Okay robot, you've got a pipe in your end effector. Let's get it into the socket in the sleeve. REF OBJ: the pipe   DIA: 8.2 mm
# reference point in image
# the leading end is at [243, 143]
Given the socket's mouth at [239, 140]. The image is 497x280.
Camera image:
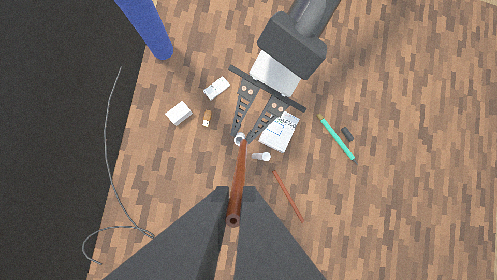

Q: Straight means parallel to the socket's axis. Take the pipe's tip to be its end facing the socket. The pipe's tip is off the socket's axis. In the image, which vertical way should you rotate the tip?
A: Down

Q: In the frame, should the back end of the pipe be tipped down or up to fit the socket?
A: up

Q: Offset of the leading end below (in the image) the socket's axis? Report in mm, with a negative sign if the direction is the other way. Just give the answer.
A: 1.6
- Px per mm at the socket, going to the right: 0.9
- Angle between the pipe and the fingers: 6°
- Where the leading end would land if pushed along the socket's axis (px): [244, 141]
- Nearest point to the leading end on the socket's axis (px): [238, 141]
